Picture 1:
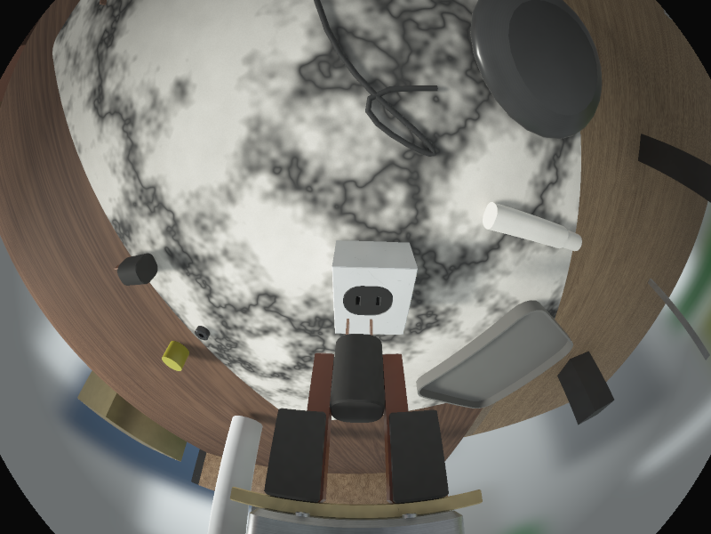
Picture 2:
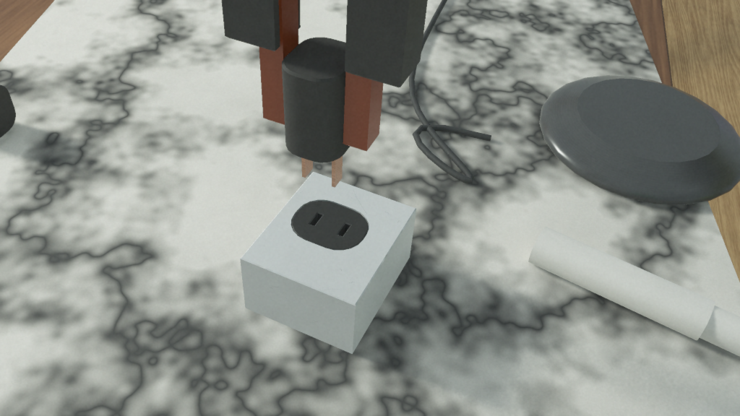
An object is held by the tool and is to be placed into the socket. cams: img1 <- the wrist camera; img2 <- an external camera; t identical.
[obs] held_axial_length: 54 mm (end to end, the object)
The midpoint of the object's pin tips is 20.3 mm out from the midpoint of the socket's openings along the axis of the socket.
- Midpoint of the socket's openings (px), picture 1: (368, 301)
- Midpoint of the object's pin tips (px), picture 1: (359, 322)
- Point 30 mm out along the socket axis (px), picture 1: (369, 339)
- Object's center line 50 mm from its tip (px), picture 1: (357, 405)
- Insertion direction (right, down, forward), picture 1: [0.02, -0.58, 0.82]
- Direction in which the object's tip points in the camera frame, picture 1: [0.03, -0.58, 0.82]
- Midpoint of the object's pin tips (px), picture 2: (322, 178)
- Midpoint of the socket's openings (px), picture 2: (330, 224)
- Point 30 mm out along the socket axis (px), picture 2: (331, 167)
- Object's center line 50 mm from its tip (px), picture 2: (321, 66)
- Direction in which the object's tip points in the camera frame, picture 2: [-0.04, 0.72, 0.69]
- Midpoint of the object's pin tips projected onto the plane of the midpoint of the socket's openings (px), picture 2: (321, 215)
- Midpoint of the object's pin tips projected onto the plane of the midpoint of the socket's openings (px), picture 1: (359, 298)

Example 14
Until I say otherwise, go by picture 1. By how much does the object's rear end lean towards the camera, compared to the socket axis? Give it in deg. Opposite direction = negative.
0

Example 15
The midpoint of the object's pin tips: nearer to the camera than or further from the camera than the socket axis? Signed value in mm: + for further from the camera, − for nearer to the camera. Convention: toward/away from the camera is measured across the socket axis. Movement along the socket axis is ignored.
-3

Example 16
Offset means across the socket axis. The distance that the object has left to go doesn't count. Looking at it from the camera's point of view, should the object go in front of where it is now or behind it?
behind

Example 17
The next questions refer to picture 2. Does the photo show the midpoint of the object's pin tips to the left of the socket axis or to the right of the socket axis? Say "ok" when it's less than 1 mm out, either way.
Left

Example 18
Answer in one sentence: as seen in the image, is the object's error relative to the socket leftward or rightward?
Its error is leftward.
